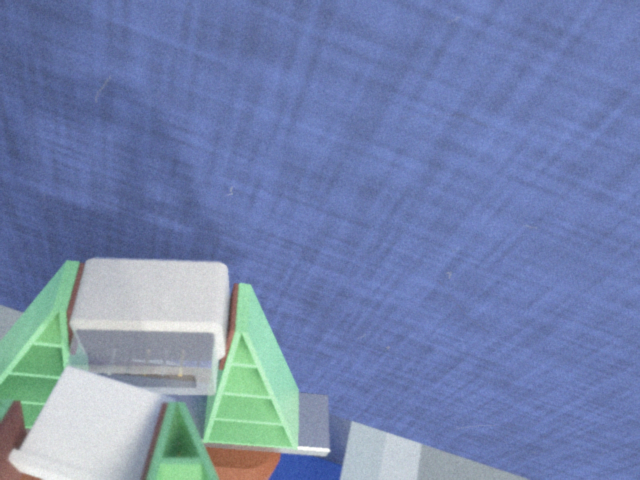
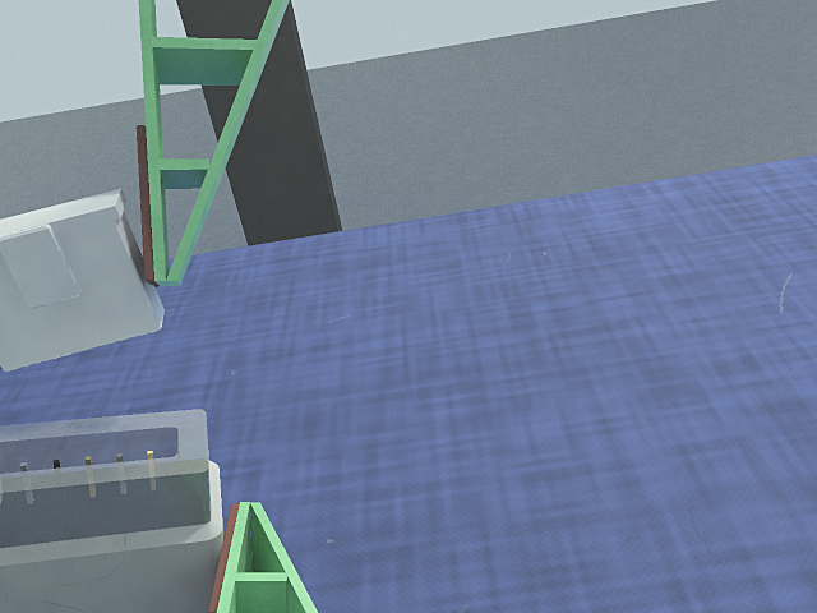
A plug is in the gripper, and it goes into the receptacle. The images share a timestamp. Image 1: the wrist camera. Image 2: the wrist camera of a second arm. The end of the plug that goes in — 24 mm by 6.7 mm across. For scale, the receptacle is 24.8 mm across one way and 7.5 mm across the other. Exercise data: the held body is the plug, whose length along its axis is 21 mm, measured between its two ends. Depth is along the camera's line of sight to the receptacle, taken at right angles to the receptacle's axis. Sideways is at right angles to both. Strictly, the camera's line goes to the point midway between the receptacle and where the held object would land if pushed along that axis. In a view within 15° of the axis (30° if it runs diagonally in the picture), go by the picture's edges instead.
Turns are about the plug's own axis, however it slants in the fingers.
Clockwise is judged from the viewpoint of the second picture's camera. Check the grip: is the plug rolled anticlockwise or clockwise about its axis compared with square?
Clockwise
